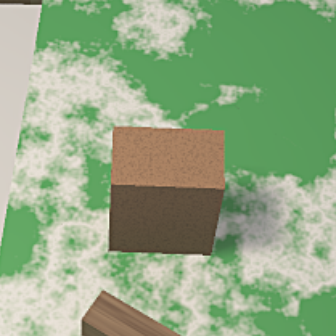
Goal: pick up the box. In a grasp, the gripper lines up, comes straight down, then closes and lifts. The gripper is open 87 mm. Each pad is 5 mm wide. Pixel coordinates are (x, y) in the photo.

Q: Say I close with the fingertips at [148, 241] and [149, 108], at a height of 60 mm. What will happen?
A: It's held firmly, and lifts cleanly.
